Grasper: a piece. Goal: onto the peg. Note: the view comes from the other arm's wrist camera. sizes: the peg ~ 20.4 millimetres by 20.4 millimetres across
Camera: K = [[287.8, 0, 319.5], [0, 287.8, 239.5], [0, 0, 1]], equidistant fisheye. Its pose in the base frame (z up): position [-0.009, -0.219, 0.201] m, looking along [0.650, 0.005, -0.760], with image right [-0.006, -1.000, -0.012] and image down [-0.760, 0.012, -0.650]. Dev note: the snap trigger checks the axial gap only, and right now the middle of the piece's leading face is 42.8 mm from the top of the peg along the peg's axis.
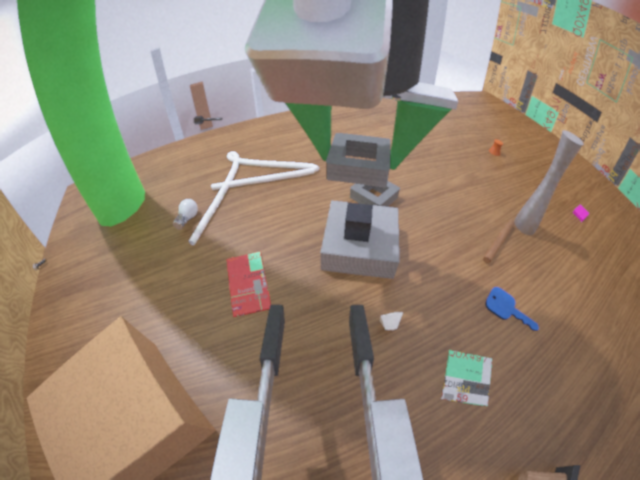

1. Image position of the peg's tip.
(359, 212)
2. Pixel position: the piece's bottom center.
(359, 166)
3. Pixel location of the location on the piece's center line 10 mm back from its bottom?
(360, 154)
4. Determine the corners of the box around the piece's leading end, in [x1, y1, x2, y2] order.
[325, 148, 388, 188]
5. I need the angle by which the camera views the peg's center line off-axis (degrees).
46.5
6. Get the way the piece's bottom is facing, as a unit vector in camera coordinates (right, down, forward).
[0.02, 0.64, 0.77]
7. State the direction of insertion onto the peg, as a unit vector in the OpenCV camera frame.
[0.01, 0.65, 0.76]
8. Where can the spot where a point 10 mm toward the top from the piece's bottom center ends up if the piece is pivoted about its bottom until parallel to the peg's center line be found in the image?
(360, 153)
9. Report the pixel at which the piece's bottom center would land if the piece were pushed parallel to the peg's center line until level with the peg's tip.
(354, 211)
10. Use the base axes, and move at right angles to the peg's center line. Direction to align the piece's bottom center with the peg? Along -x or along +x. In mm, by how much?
0.6 mm -x
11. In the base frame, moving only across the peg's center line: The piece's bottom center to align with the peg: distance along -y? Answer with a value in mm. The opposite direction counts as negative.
3.6
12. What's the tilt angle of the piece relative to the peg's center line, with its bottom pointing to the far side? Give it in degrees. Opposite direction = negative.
1.1
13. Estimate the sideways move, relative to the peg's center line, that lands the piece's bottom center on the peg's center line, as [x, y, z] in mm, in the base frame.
[-0.6, -3.6, 0.0]
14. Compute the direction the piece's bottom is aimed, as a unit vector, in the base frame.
[0.02, -0.01, -1.00]
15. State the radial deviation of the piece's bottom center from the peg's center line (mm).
3.6
